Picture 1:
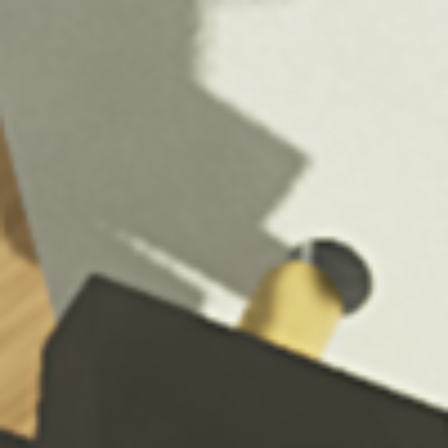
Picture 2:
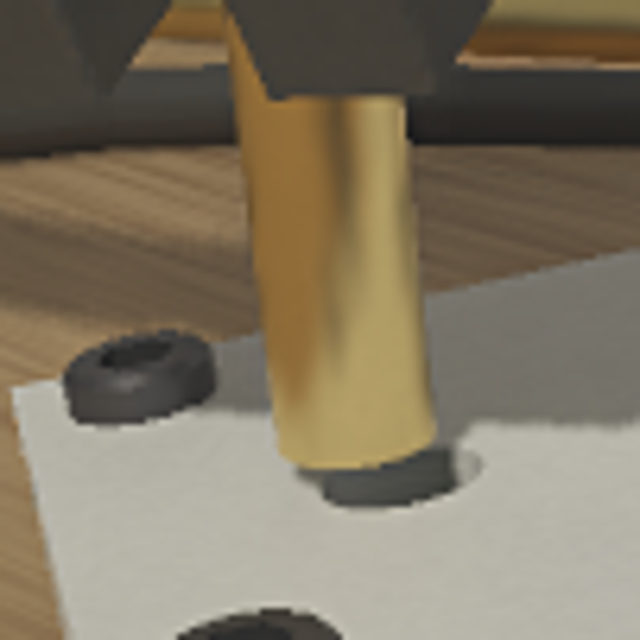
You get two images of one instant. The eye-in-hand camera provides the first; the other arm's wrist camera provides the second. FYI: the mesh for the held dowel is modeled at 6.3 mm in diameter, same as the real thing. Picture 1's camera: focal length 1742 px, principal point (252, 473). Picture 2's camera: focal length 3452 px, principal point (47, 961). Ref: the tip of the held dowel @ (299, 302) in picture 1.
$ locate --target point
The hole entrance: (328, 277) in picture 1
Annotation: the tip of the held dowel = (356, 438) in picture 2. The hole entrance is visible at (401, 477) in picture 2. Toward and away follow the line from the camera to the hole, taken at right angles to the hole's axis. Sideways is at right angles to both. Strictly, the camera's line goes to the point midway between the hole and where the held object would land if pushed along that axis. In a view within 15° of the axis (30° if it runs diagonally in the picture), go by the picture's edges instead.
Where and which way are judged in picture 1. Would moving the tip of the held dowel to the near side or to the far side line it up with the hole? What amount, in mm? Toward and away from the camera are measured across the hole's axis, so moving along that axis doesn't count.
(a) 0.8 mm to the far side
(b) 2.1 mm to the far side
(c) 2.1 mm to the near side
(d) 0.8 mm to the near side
c

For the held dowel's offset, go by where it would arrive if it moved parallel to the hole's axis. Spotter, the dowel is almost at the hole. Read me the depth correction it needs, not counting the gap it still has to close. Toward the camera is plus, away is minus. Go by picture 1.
+2.1 mm

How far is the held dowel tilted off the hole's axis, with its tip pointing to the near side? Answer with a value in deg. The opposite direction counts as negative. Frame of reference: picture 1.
-3

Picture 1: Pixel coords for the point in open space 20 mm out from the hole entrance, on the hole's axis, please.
(238, 445)

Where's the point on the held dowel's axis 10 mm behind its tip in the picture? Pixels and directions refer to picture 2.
(328, 191)

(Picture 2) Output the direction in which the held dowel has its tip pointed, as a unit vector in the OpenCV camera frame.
[0.15, 0.86, 0.48]

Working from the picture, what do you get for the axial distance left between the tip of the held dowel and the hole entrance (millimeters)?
1.3 mm

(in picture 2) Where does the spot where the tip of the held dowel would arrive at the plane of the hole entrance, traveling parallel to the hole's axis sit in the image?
(361, 468)

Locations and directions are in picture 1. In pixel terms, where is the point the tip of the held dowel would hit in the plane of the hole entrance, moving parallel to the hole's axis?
(304, 293)

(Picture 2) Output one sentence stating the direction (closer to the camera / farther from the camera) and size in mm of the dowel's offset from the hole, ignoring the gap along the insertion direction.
The dowel is 1.8 mm farther from the camera.

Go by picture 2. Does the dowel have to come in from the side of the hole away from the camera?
Yes

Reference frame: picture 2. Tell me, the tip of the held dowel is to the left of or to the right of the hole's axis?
Left
